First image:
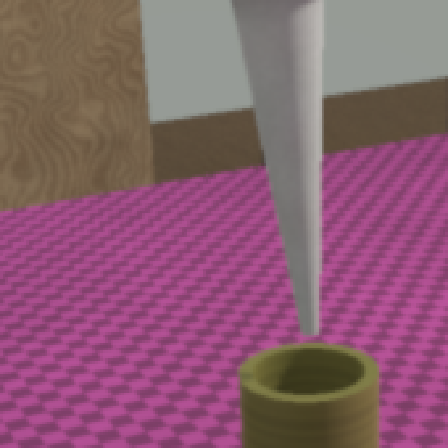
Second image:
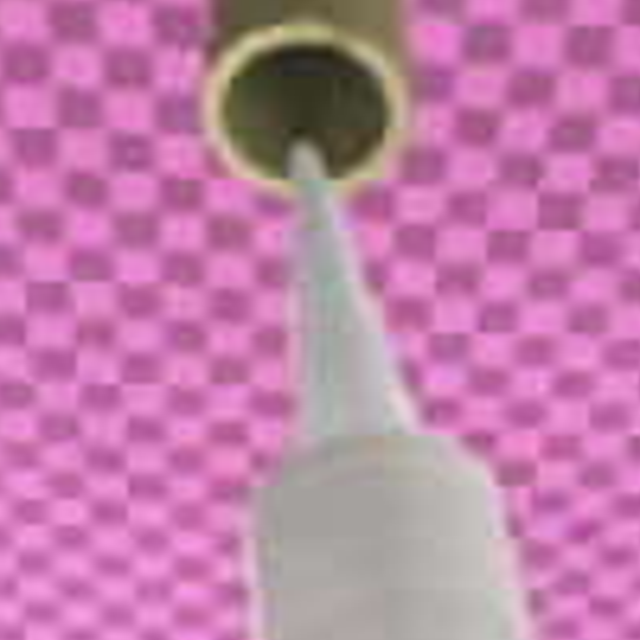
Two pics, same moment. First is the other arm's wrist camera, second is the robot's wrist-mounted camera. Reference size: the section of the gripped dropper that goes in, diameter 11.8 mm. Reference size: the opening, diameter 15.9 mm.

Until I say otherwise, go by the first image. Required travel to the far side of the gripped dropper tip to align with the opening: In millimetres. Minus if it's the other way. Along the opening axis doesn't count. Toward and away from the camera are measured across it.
-0.1

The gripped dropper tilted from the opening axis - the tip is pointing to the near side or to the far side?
near side

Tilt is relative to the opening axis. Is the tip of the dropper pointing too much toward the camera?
Yes

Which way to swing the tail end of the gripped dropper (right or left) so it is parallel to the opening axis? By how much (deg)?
right, 4.2°

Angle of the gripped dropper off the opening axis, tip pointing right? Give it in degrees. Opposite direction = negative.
4.2
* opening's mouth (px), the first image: [308, 370]
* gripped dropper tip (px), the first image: [310, 333]
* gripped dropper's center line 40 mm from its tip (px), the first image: [280, 32]
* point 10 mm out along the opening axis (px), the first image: [307, 304]
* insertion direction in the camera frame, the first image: [0.05, 0.89, 0.45]
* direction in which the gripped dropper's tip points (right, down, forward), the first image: [0.12, 0.93, 0.34]
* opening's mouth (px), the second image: [305, 115]
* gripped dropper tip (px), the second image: [304, 155]
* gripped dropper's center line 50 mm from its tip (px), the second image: [377, 553]
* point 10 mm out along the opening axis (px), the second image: [304, 181]
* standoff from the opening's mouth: 5.6 mm
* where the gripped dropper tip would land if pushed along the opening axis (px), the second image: [305, 118]
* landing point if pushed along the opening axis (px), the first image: [311, 370]

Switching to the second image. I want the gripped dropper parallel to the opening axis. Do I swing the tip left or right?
right

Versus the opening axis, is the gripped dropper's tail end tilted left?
no
